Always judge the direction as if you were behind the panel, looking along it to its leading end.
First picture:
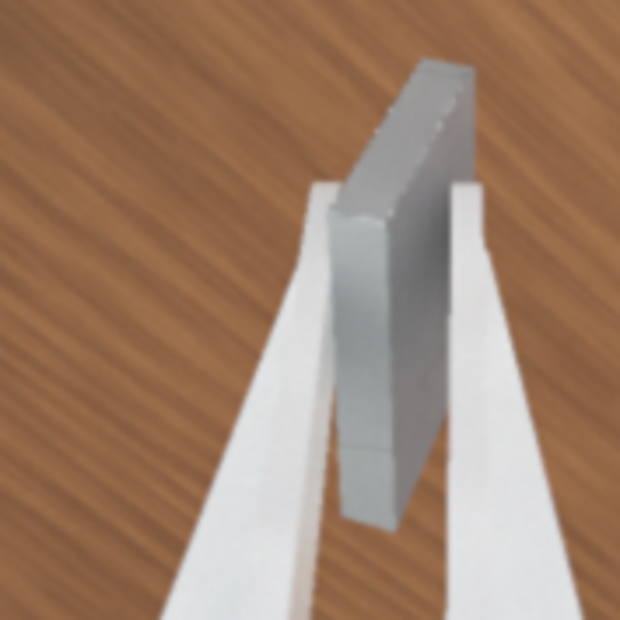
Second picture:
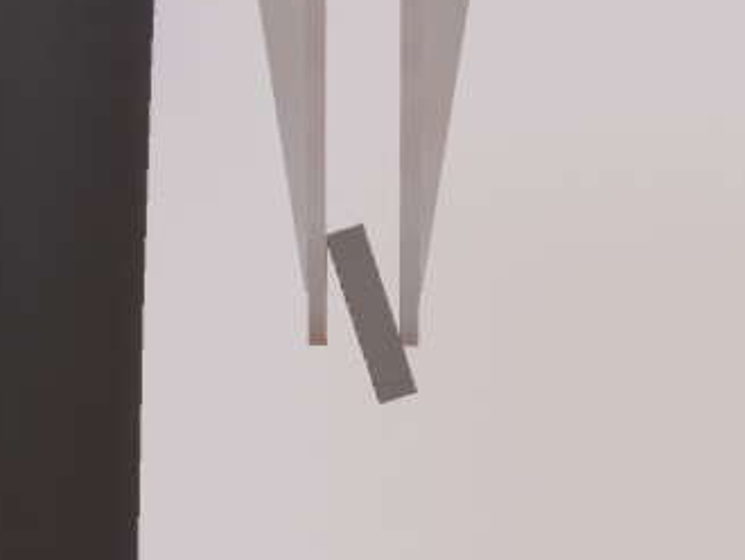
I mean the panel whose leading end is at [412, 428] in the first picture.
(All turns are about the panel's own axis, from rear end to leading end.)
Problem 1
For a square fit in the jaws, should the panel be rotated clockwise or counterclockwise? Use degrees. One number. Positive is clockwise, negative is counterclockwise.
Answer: -18.0

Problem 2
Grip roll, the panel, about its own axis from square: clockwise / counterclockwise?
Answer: Clockwise
